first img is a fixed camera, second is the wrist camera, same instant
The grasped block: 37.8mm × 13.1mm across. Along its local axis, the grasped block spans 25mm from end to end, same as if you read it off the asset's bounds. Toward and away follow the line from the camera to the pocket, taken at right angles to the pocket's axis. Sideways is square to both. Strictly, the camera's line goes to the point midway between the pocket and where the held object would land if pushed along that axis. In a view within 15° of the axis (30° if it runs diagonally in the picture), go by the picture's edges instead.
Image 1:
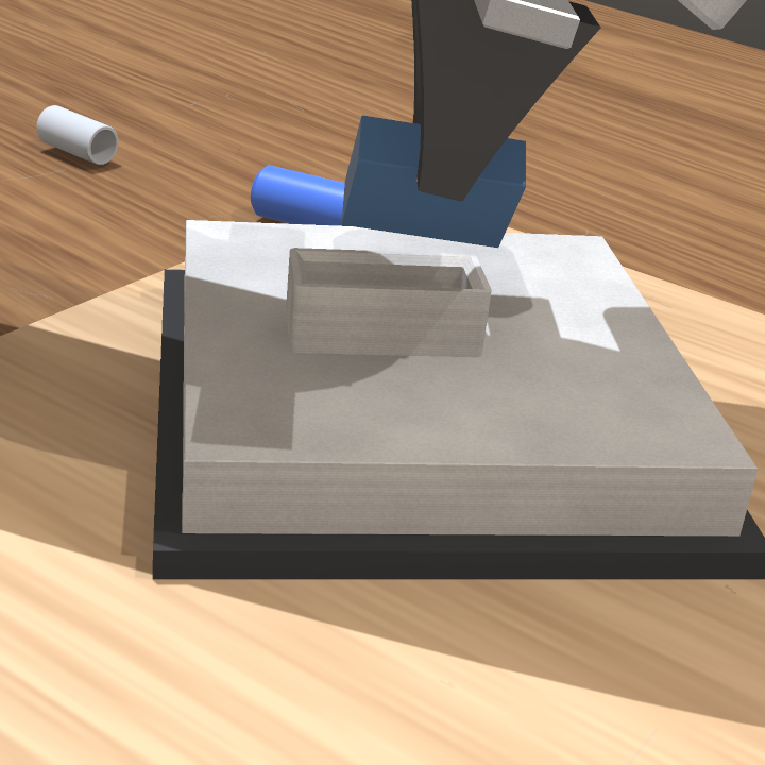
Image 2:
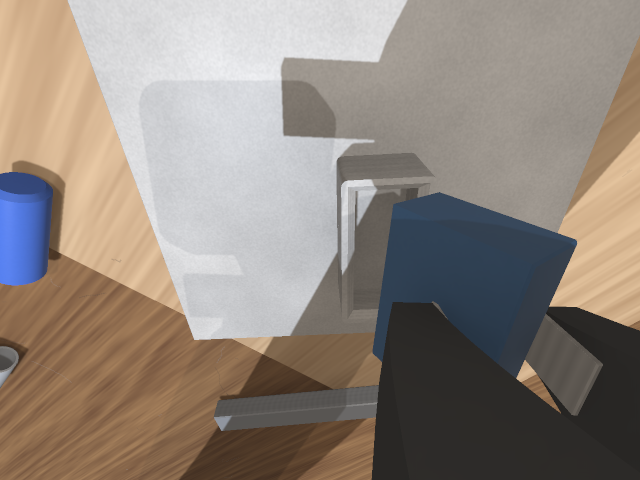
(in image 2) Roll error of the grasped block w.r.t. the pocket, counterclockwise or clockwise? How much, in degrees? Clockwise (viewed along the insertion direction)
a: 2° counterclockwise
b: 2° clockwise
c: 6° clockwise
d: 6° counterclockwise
c

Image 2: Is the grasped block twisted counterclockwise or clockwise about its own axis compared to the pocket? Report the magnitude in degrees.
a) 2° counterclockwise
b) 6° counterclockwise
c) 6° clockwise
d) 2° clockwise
c

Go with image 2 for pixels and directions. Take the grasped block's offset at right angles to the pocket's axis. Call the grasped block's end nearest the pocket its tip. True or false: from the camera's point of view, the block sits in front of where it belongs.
True

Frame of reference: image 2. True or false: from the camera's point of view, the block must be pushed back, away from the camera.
True

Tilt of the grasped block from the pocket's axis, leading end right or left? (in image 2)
Left
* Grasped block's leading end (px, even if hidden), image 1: (421, 215)
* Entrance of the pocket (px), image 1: (389, 269)
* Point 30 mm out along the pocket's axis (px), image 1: (401, 152)
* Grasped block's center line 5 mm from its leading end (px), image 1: (425, 202)
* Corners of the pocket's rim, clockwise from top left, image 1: (304, 253), (464, 259), (475, 285), (309, 280)
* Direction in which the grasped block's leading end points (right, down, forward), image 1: [-0.18, 0.47, 0.87]
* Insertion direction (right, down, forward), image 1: [-0.09, 0.87, 0.48]
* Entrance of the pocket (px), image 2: (383, 260)
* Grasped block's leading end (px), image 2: (401, 277)
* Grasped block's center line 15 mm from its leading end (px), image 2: (461, 316)
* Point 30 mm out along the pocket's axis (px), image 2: (412, 353)
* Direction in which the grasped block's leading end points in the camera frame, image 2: [-0.55, -0.40, 0.74]
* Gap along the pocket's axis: 14.9 mm
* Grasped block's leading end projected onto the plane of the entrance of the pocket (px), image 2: (388, 241)
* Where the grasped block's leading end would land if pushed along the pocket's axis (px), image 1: (414, 272)

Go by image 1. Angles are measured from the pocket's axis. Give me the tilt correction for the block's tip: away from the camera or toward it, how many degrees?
Toward the camera, 32°
